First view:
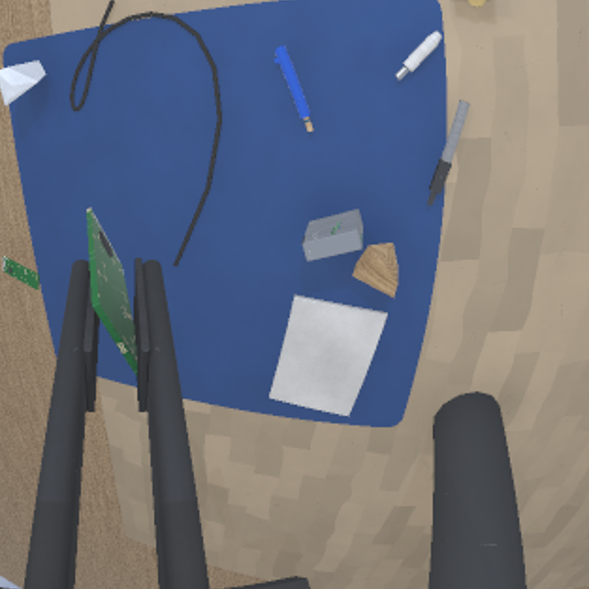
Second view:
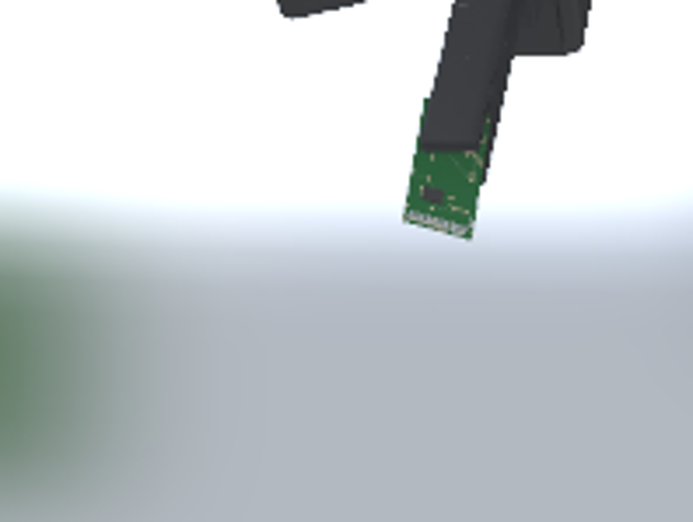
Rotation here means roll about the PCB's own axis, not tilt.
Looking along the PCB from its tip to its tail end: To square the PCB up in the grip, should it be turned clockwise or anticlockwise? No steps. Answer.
anticlockwise

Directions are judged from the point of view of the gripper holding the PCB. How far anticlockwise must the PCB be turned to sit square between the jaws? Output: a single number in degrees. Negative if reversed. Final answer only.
-25

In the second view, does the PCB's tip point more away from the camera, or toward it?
toward

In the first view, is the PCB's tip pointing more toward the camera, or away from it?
away

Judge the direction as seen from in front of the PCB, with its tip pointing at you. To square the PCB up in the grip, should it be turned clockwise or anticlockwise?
anticlockwise
